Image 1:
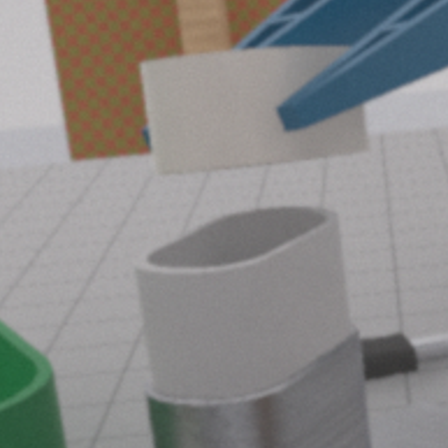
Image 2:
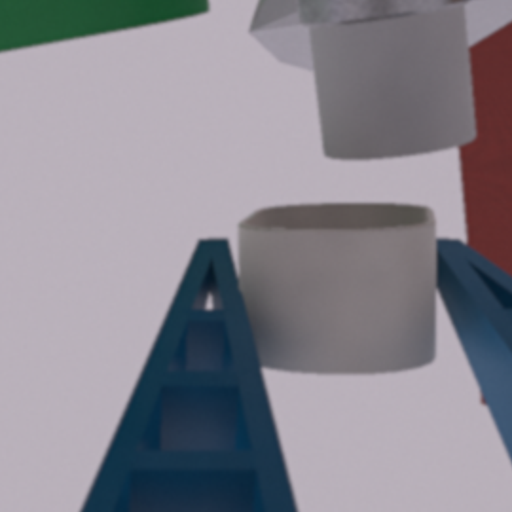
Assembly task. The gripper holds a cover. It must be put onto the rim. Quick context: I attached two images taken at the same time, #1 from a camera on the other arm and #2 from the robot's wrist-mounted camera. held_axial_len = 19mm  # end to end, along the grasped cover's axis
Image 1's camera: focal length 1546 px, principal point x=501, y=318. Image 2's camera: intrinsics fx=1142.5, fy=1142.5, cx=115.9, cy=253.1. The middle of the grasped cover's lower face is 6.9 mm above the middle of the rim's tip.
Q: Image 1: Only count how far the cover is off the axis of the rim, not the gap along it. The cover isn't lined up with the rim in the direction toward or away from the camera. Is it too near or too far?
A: Too far
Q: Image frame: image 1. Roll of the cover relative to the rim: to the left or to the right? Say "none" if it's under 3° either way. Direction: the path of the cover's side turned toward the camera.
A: none
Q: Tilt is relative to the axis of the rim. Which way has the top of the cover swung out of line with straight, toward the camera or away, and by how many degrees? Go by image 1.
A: Away from the camera, 10.0°
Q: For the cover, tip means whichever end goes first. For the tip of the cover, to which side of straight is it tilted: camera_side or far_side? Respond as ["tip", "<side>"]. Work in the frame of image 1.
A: ["tip", "camera_side"]
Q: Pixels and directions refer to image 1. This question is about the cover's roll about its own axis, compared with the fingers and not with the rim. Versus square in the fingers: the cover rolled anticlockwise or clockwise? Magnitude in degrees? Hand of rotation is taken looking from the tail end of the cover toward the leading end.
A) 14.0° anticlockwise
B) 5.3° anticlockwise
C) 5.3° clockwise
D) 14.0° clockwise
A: A
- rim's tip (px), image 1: x=239, y=237
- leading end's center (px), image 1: x=266, y=162
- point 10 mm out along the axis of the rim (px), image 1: x=231, y=178
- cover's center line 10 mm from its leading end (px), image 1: x=259, y=107
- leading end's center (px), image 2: x=338, y=214
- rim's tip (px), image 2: x=399, y=133
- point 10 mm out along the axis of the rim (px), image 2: x=405, y=192
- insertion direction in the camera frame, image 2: [-0.16, -0.96, -0.23]
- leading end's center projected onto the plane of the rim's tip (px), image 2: x=333, y=169
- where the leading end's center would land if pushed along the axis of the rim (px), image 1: x=271, y=199
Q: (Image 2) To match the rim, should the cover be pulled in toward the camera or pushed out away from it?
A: Pushed out
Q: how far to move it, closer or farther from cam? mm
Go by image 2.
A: farther, 24 mm
